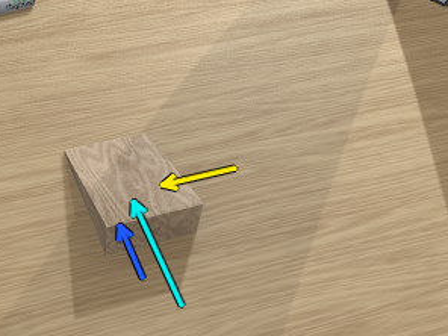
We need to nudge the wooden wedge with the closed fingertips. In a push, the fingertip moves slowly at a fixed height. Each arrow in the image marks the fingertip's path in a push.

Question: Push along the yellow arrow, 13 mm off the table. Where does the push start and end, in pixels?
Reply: From (234, 168) to (162, 184)

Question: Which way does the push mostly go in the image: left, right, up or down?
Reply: left

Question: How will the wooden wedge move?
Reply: It slides along with almost no turn.
